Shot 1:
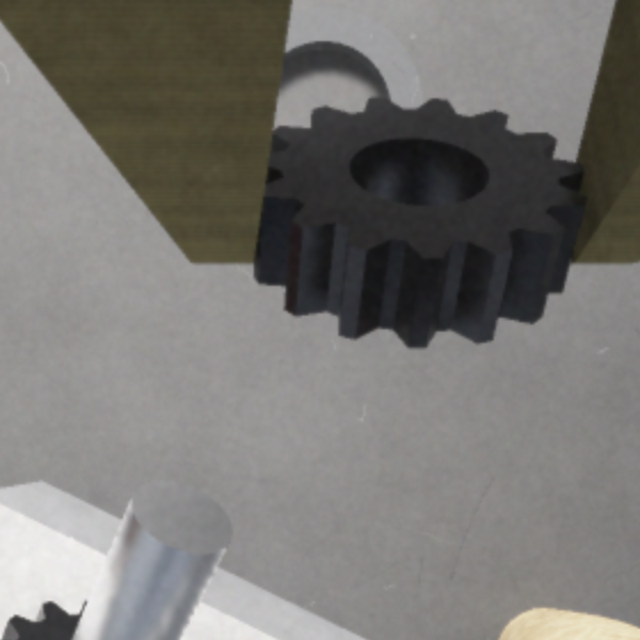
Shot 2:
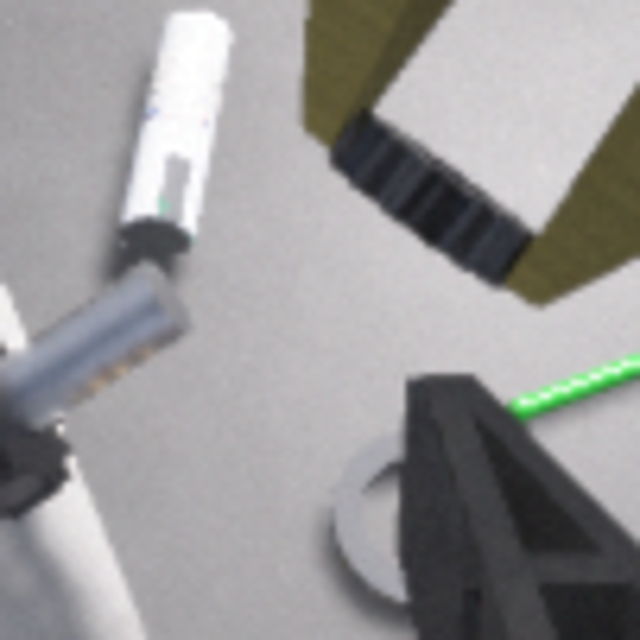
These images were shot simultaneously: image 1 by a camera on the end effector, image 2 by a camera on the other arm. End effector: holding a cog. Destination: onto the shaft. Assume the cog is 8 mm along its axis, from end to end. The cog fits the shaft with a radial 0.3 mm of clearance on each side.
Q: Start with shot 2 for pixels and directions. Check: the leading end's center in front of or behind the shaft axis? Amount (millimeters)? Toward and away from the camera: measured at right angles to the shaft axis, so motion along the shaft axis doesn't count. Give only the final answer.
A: 0.4 mm behind
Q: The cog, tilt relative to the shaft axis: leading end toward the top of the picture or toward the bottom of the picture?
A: Down
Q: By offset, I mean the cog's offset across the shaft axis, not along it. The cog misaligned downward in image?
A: Yes
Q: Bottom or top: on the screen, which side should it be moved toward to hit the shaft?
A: top
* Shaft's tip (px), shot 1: (182, 516)
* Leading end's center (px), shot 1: (405, 258)
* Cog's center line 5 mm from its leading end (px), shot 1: (414, 201)
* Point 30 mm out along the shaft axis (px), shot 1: (311, 236)
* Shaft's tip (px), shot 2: (167, 296)
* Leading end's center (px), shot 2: (413, 223)
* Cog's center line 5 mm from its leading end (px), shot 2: (439, 189)
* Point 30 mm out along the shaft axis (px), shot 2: (371, 161)
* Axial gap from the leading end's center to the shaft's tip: 30.0 mm
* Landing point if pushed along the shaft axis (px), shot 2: (208, 357)
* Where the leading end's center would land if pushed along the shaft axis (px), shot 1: (265, 527)
